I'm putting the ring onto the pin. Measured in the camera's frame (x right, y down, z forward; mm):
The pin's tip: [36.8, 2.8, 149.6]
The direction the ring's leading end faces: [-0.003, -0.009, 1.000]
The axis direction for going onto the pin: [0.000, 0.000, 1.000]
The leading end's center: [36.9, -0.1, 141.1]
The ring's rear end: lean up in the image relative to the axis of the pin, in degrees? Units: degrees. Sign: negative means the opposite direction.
-1
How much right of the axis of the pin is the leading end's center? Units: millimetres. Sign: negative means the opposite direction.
+0.1
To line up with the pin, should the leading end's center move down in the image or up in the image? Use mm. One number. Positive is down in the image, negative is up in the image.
+2.9
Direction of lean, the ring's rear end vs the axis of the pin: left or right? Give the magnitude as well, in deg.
0°
